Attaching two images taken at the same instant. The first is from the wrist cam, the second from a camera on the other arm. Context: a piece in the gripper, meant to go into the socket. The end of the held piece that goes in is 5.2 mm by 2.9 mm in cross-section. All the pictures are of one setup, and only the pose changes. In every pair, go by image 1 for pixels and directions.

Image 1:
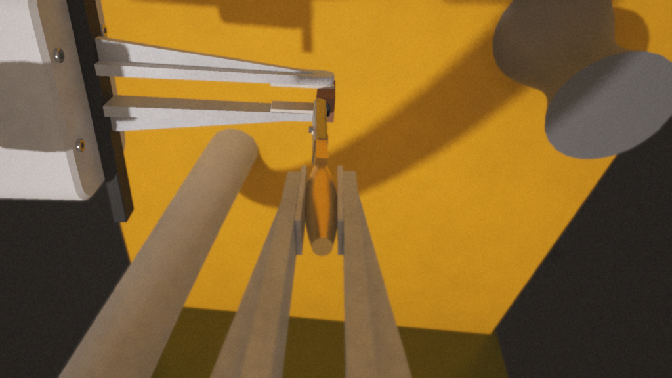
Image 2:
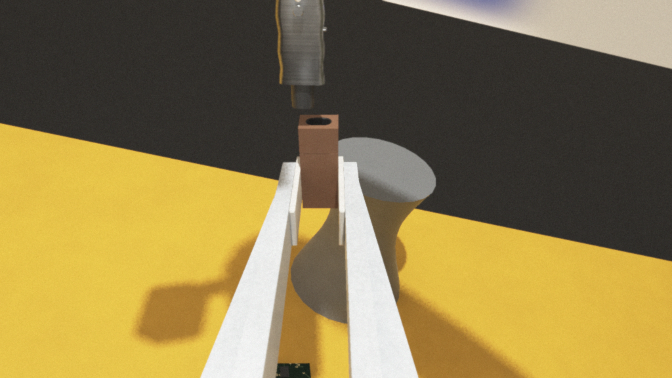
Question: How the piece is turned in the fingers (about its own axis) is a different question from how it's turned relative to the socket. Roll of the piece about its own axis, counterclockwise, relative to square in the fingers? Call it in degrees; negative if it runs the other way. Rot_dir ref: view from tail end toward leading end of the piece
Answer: -7
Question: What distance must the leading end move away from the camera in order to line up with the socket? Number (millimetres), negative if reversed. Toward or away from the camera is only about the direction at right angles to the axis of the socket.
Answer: 3
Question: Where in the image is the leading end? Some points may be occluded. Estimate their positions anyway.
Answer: (318, 106)

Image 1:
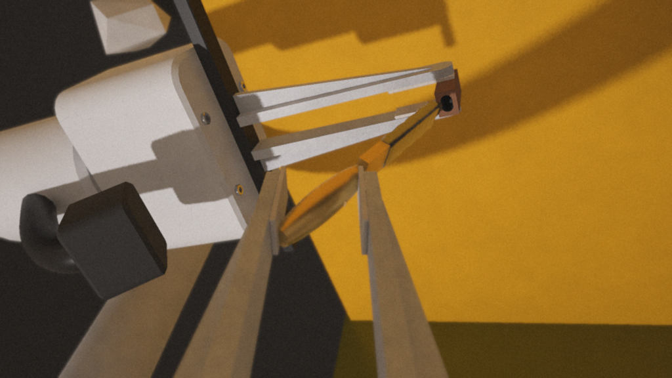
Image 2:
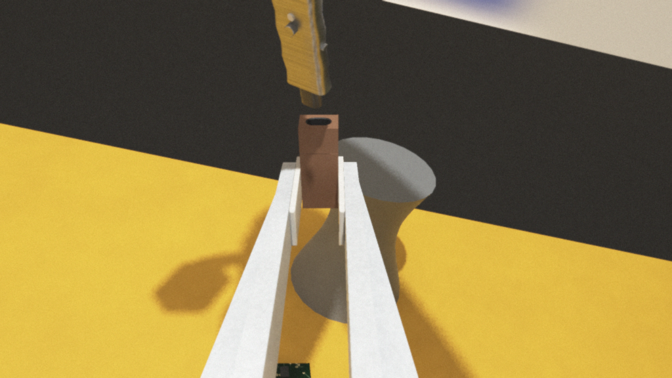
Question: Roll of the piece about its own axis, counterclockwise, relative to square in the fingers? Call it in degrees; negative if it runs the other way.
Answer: -13
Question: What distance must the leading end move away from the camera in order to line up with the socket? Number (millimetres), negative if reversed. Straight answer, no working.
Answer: 0
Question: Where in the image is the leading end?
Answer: (437, 108)

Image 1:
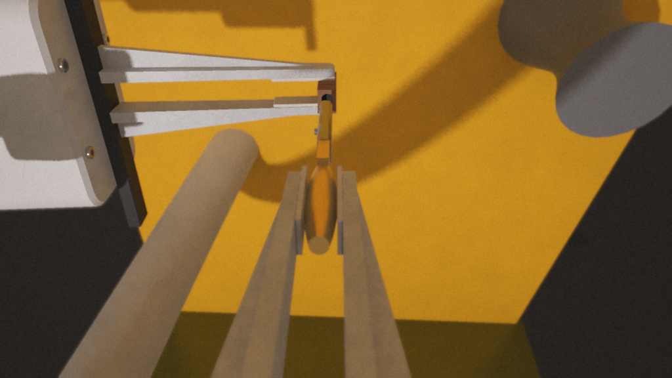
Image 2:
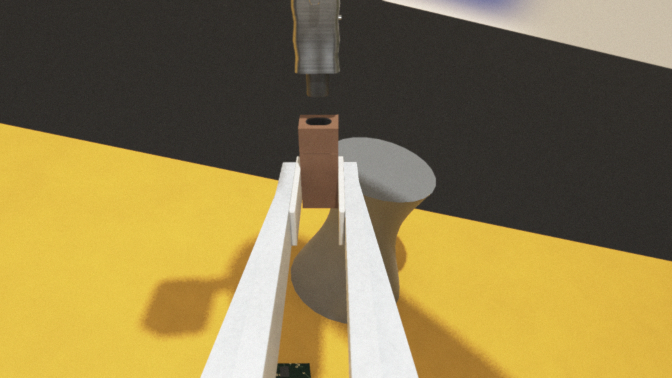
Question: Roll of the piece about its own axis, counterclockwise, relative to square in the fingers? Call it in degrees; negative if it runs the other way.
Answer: 0
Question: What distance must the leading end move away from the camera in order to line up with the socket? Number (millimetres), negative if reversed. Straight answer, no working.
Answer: 0
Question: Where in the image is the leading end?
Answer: (326, 108)

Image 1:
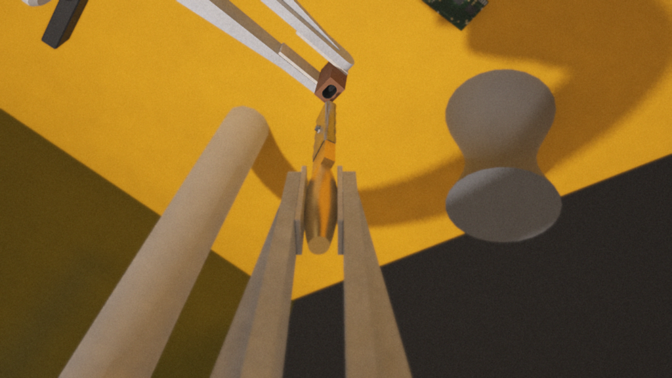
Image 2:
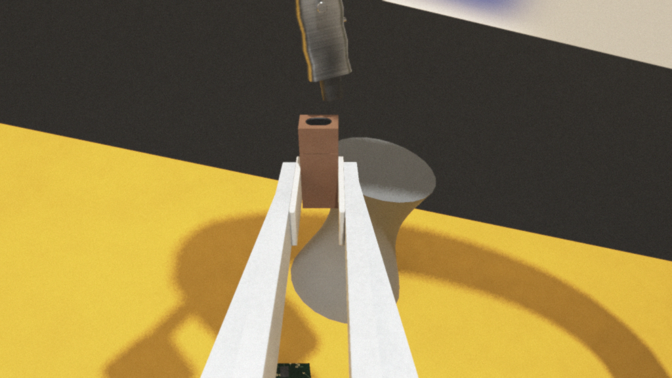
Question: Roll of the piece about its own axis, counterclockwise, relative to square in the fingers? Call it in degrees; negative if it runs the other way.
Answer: -27
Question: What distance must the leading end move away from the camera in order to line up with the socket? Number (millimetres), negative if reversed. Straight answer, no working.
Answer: -4
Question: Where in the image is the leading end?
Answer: (326, 108)
